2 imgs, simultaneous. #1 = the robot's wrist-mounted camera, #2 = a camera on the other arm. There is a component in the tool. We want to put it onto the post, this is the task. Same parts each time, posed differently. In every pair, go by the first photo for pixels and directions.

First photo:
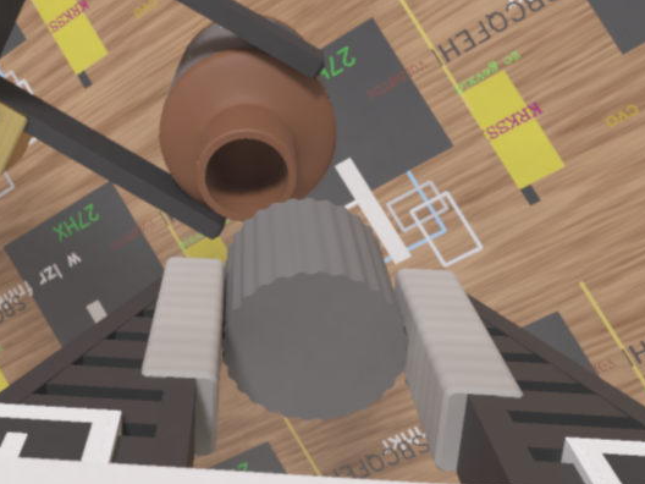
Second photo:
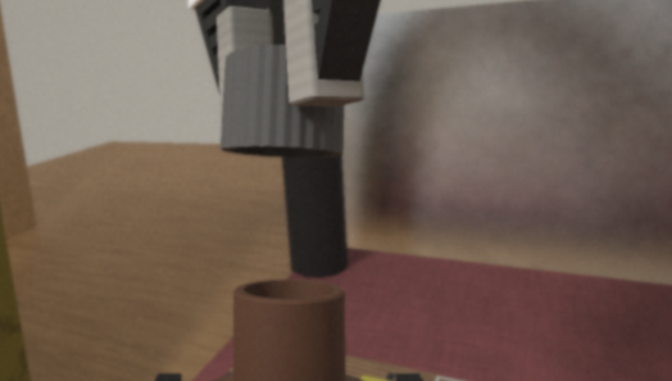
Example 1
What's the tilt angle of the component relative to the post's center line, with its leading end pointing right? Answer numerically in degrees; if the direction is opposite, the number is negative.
0

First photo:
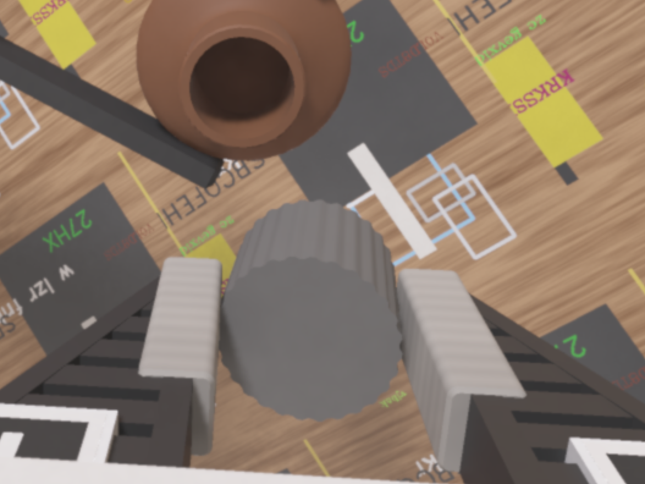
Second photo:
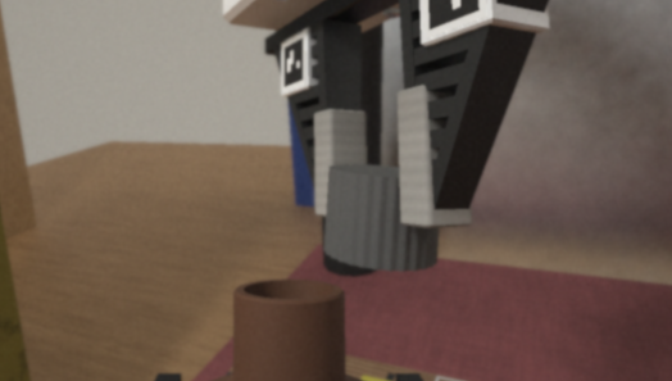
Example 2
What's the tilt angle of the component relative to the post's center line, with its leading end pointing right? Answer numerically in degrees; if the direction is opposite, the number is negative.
+8

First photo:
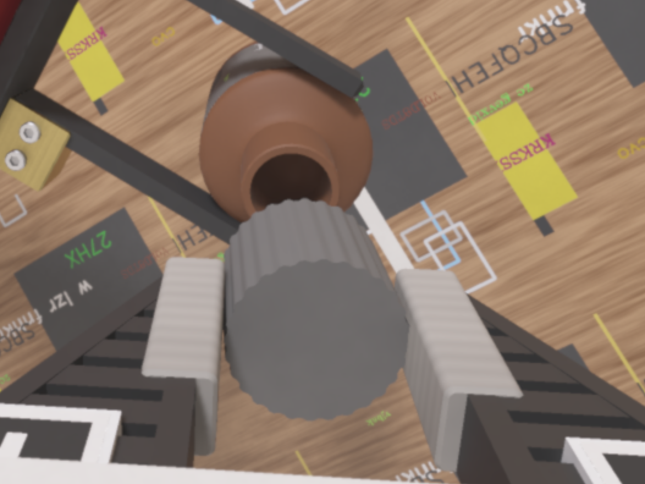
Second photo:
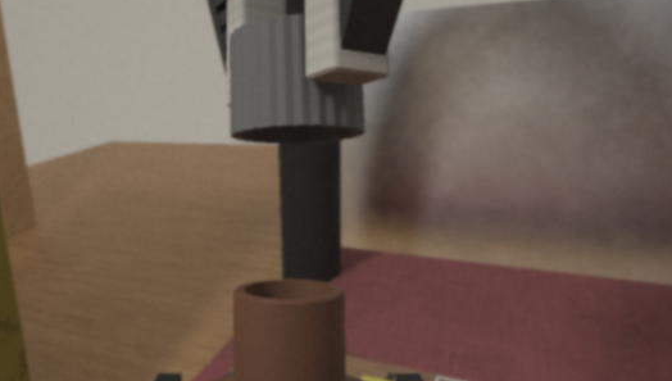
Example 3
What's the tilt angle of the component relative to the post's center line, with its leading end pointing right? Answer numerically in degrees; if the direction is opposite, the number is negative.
-3
